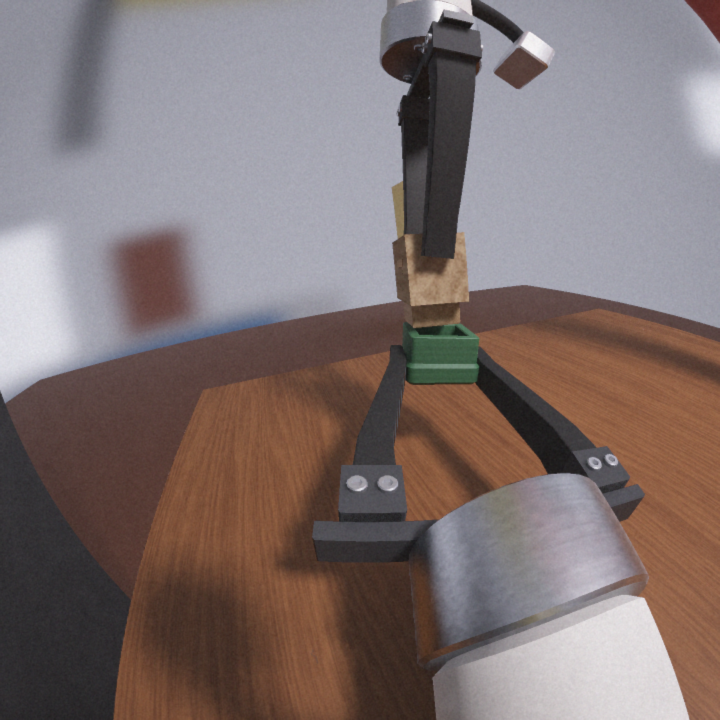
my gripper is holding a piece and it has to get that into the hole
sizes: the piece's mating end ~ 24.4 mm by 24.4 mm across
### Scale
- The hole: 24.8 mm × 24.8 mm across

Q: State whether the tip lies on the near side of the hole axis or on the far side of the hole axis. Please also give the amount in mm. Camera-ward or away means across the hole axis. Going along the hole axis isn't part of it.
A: Hard to tell from this view: probably between 6 mm to the near side and 5 mm to the far side. I'd look again from closer, or from another side.
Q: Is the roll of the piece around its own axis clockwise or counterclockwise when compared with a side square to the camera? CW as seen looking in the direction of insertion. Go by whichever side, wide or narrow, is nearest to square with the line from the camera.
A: counterclockwise
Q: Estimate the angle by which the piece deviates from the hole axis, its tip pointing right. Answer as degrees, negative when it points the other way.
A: 6.6
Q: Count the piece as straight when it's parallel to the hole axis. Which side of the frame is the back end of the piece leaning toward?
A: Left
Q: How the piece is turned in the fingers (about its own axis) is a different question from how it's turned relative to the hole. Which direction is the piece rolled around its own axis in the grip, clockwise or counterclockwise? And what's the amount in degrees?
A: counterclockwise, 0.1°
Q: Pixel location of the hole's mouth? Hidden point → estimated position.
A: [439, 329]
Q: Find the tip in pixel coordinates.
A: [431, 322]
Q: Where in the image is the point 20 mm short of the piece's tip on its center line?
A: [428, 284]
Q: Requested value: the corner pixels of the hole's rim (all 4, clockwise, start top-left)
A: [412, 323], [455, 324], [468, 335], [419, 334]
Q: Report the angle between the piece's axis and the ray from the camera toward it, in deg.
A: 79.9°
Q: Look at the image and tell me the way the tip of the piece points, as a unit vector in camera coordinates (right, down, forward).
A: [0.10, 0.96, 0.27]
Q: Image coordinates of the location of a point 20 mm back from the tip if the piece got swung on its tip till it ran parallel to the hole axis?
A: [433, 284]
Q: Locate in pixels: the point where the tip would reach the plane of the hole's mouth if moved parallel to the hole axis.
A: [430, 327]
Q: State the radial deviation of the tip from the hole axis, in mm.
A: 5 mm
